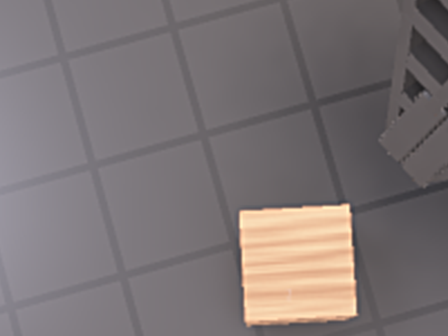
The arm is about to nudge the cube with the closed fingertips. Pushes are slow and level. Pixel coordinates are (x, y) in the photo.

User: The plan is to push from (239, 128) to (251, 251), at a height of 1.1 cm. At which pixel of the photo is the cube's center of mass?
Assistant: (295, 268)

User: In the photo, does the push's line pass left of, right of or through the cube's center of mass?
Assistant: Left of it

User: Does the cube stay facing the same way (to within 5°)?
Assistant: No
